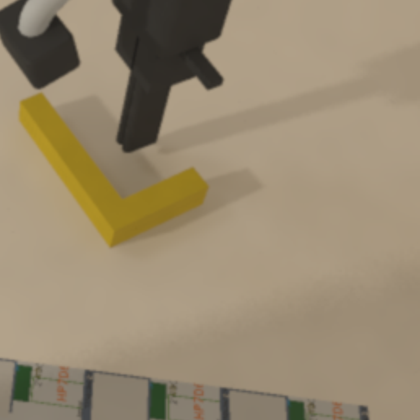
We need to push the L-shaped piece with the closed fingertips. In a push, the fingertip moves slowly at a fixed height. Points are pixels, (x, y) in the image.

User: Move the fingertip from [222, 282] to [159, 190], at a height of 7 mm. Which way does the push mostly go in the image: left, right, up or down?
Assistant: up

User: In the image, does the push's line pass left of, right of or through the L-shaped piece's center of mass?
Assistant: Right of it

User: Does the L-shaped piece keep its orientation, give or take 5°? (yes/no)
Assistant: no
